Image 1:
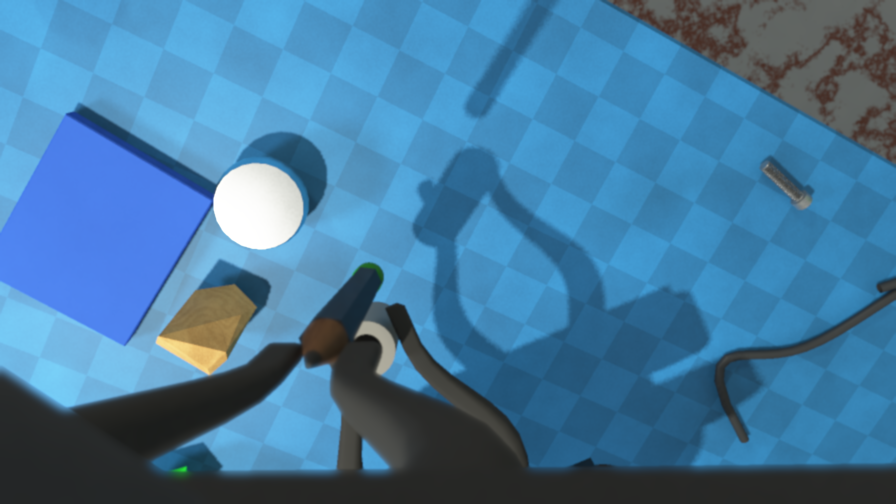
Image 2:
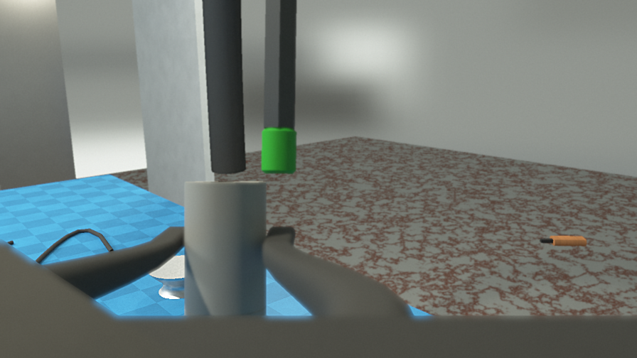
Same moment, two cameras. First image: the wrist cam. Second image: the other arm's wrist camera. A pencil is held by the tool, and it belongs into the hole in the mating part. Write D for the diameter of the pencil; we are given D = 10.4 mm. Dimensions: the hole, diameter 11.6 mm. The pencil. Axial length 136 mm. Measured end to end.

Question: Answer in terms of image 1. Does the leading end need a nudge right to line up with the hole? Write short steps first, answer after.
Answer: Leading end at (369, 276), hole at (366, 350)
Gap along the axis ≈ 2.1 mm
Pushed straight in, it lands at (369, 276)
Its miss has a component of 4.3 px right
Scale that way ≈ 2.84 px/mm
Offset = 4.3 / 2.84 = 1.5 mm
Final answer: No

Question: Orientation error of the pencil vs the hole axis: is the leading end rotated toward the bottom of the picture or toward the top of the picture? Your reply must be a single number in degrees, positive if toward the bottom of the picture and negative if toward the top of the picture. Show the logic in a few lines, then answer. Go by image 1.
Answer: Leading end at (369, 276)
50 mm back along its center line: (356, 296)
If it were straight, that would be at (353, 297)
The difference has a component of 1.3 px toward the top of the picture
At about 3.52 px/mm, that's 1.3 / 3.52 = 0.4 mm
Its tail end leans asin(0.4 / 50) = 0° that way
Final answer: 0

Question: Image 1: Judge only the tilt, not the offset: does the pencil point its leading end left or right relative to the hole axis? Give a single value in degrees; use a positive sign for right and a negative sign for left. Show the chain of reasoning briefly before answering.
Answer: Leading end at (369, 276)
50 mm back along its center line: (356, 296)
If it were straight, that would be at (353, 297)
The difference has a component of 2.5 px right
At about 3.56 px/mm, that's 2.5 / 3.56 = 0.7 mm
Its tail end leans asin(0.7 / 50) = 1° that way, so its leading end points left
Final answer: -1

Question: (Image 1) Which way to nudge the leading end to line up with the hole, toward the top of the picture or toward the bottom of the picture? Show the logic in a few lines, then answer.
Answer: Leading end at (369, 276), hole at (366, 350)
Gap along the axis ≈ 2.1 mm
Pushed straight in, it lands at (369, 276)
Its miss has a component of 74.1 px toward the top of the picture
Scale that way ≈ 2.81 px/mm
Offset = 74.1 / 2.81 = 26.4 mm
Final answer: Down
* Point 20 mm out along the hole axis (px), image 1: (360, 363)
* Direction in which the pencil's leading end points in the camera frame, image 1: [-0.03, -0.07, 1.00]
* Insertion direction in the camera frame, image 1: [-0.02, -0.07, 1.00]
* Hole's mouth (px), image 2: (225, 182)
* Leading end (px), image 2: (278, 173)
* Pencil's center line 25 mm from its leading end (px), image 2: (280, 90)
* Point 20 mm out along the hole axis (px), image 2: (225, 103)
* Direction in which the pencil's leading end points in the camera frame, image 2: [-0.02, 1.00, 0.00]
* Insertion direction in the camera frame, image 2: [0.00, 1.00, 0.00]
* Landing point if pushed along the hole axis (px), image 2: (278, 180)

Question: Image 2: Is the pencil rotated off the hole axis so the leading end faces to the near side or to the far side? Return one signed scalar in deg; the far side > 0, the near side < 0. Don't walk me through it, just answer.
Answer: 0
